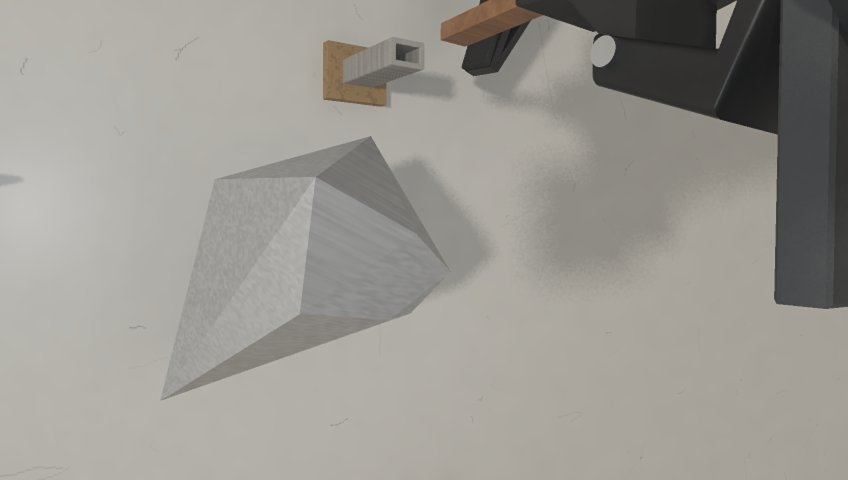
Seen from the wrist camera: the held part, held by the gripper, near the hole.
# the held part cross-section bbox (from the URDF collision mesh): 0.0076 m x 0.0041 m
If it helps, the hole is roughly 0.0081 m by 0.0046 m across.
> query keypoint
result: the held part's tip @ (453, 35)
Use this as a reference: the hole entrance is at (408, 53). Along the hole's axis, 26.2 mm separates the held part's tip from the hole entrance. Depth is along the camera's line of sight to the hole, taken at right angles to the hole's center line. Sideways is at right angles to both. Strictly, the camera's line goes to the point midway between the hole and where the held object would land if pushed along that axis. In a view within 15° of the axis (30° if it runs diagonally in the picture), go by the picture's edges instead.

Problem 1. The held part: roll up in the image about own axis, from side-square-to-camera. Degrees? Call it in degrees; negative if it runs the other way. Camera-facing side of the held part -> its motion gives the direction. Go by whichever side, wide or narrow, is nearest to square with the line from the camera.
30

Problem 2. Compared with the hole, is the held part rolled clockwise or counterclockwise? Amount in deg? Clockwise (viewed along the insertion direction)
clockwise, 3°

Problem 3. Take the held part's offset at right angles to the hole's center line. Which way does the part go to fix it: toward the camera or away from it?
Away from the camera, 4.5 mm.

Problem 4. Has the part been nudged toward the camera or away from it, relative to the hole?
Toward it

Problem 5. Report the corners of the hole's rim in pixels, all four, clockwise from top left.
(396, 42), (420, 47), (419, 63), (396, 59)

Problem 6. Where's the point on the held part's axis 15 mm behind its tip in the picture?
(493, 17)

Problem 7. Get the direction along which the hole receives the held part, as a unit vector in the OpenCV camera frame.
[-0.57, -0.03, 0.82]

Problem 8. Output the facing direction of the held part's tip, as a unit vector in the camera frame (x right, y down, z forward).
[-0.57, -0.01, 0.82]

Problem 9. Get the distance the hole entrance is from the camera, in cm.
17.6 cm

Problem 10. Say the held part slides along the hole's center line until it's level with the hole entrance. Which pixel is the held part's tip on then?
(396, 58)

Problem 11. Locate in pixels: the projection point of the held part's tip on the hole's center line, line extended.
(465, 30)

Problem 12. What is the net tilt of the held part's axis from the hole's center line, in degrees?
1°
